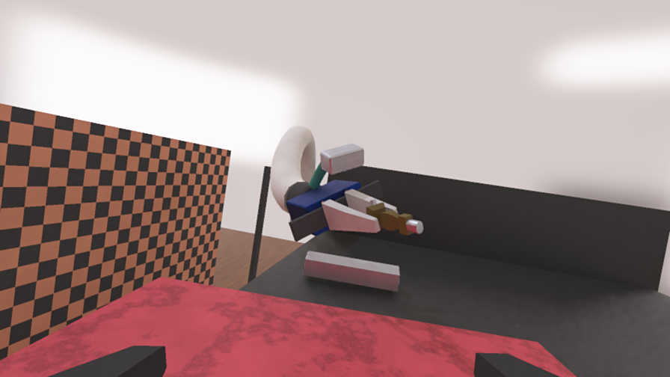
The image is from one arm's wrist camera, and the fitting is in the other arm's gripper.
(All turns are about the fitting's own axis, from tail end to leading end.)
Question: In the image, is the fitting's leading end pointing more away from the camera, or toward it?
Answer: toward
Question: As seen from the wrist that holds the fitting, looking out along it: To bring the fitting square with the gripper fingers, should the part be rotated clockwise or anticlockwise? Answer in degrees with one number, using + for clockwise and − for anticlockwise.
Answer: 8.8
